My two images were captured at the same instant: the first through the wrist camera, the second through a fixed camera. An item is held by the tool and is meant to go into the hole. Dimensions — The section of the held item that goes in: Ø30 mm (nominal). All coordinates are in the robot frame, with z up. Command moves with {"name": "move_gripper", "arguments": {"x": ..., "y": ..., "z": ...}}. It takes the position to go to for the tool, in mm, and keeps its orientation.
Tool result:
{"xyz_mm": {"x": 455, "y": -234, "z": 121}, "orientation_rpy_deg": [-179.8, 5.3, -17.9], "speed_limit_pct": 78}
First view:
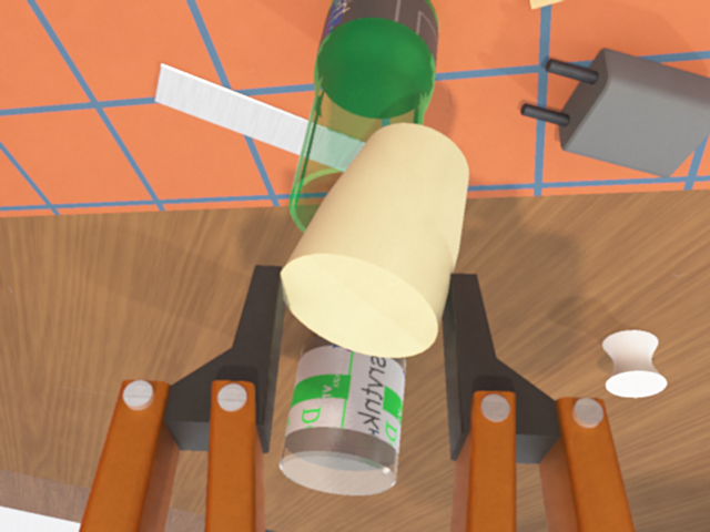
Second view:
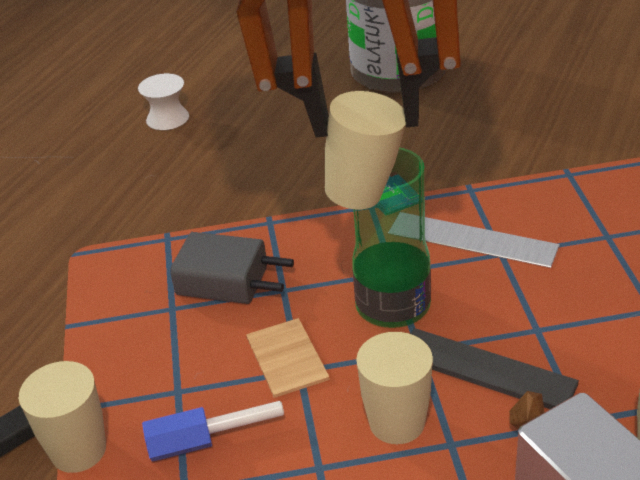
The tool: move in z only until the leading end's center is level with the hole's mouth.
{"name": "move_gripper", "arguments": {"x": 455, "y": -234, "z": 116}}

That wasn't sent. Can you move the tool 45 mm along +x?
{"name": "move_gripper", "arguments": {"x": 500, "y": -234, "z": 121}}
